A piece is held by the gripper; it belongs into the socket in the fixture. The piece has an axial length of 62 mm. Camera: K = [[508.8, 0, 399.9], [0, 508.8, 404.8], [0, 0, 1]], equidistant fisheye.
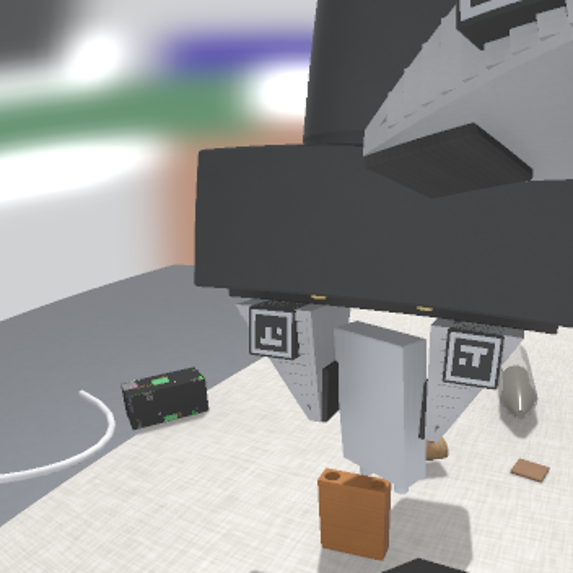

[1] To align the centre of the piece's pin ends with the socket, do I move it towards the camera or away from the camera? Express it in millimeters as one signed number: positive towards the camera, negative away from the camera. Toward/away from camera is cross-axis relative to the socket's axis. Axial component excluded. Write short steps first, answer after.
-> Tip at (383, 481), socket at (354, 479)
Gap along the axis ≈ 3.0 mm
Pushed straight in, it lands at (383, 487)
Its miss has a component of 7.4 px towards the camera
Scale that way ≈ 1.39 px/mm
Offset = 7.4 / 1.39 = 5.3 mm
=> -5.3
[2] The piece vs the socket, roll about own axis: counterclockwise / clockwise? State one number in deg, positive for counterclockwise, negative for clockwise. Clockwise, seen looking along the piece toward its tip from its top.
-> -29
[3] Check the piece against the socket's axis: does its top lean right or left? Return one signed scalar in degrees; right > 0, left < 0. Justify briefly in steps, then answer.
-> Tip at (383, 481)
50 mm back along its center line: (379, 364)
If it were straight, that would be at (387, 364)
The difference has a component of 8.8 px left
At about 2.83 px/mm, that's 8.8 / 2.83 = 3.1 mm
Its top leans asin(3.1 / 50) = 4° that way, so its tip points right
=> -4
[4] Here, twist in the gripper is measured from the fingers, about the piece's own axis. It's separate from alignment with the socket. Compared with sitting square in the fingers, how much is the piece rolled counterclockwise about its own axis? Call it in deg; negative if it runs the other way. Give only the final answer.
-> -29
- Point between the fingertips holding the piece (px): (378, 422)
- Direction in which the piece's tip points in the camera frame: [0.02, 0.90, 0.44]
